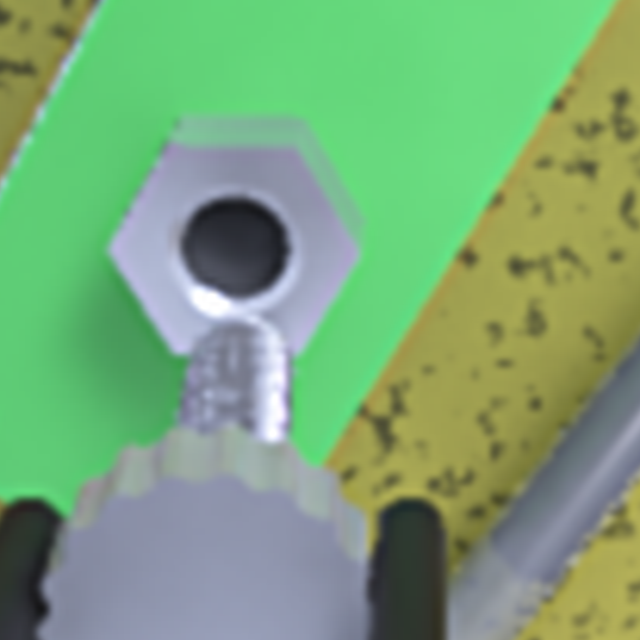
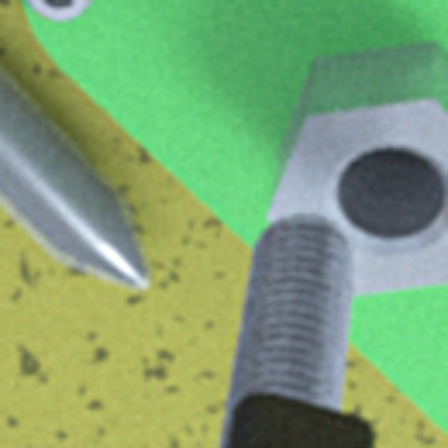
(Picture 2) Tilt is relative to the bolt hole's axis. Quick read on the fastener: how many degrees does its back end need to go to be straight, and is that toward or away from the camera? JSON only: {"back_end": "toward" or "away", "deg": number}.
{"back_end": "toward", "deg": 2.7}
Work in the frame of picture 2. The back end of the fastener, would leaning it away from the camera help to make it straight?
No
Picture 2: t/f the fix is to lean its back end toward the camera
true
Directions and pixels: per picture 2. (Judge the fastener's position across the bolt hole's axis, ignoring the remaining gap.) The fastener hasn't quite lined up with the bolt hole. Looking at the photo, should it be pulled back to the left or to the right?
It should be pulled back to the right.
